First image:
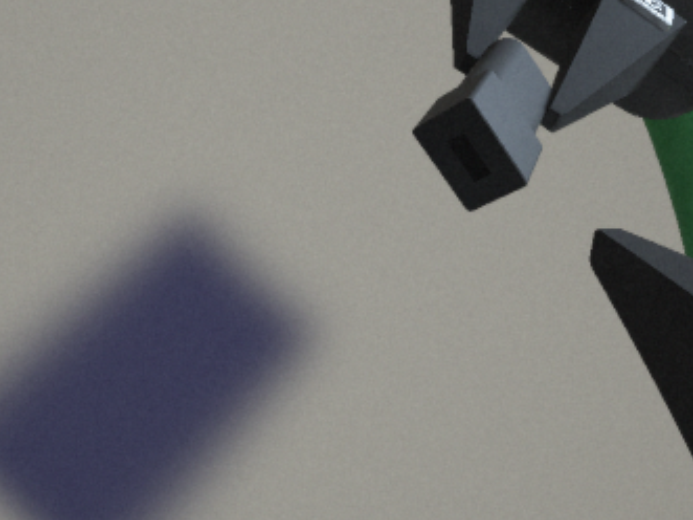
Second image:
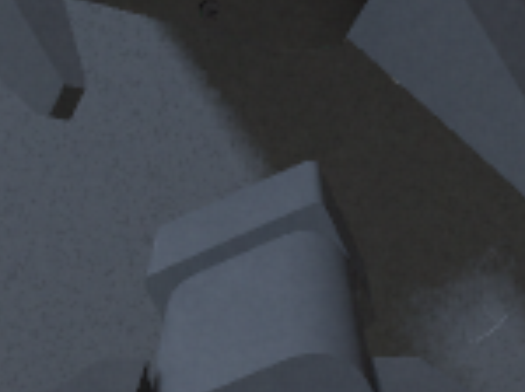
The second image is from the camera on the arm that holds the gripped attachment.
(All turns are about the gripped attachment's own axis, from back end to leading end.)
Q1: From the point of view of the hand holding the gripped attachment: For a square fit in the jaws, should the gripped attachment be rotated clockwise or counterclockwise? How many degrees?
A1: Clockwise, 25 deg

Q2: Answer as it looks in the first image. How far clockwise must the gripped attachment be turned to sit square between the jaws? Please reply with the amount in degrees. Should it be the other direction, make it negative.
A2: -25

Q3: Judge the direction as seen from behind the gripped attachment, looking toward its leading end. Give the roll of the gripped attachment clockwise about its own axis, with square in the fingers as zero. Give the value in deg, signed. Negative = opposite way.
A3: -25
